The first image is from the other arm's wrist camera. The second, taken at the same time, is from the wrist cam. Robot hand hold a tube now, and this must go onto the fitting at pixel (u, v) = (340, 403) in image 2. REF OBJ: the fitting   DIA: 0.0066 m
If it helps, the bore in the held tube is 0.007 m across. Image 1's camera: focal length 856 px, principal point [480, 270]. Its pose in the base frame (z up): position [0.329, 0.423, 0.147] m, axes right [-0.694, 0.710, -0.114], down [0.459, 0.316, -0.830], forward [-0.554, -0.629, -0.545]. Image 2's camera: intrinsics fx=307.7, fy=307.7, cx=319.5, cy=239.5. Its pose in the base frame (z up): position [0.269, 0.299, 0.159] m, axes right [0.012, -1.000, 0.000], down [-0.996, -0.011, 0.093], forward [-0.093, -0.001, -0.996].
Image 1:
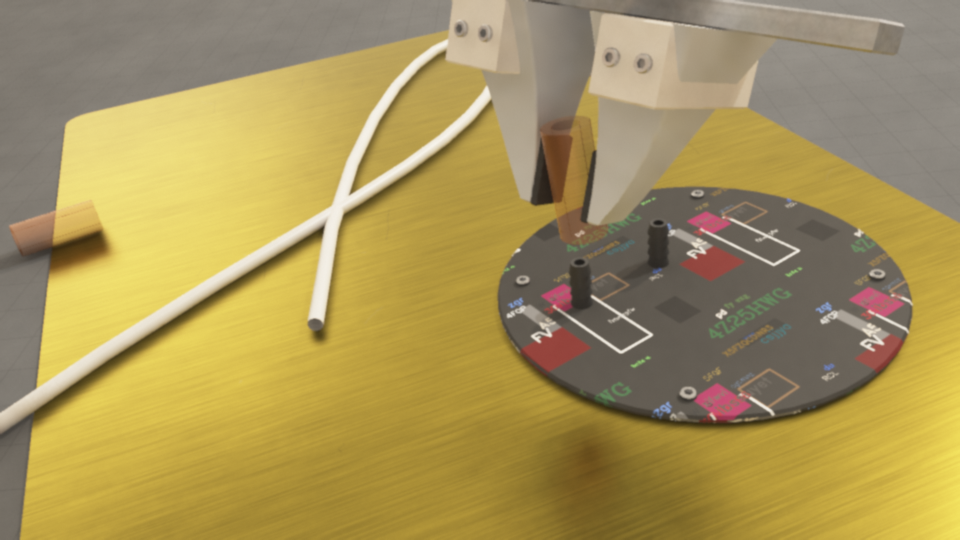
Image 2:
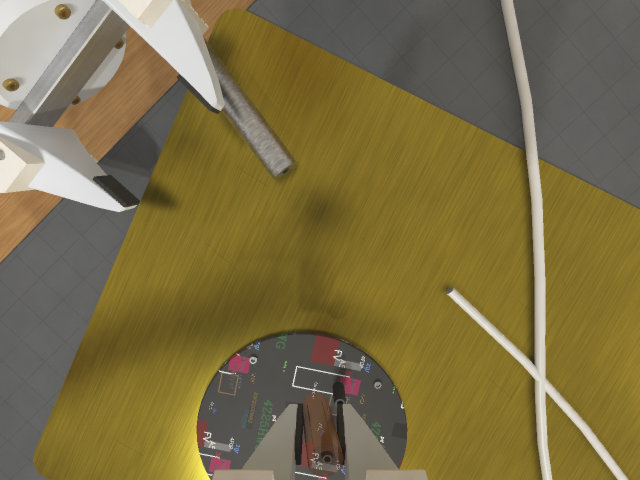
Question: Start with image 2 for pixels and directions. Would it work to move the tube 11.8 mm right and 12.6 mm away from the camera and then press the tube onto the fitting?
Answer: No. Swing the tube's tail end 8 deg left, pivoting on its leading end. Then make that move, and guide it straight on.
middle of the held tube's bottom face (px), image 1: [584, 234]
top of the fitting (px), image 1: [579, 262]
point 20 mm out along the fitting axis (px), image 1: [575, 201]
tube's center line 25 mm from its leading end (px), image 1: [568, 143]
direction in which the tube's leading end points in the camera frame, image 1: [0.21, 0.87, 0.45]
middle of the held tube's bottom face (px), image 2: [314, 405]
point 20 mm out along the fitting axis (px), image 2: [343, 432]
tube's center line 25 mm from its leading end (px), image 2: [323, 449]
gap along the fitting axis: 19.8 mm
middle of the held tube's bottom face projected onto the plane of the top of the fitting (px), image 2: [315, 381]
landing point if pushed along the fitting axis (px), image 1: [587, 296]
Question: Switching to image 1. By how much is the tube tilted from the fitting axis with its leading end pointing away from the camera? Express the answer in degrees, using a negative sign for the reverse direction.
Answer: -5
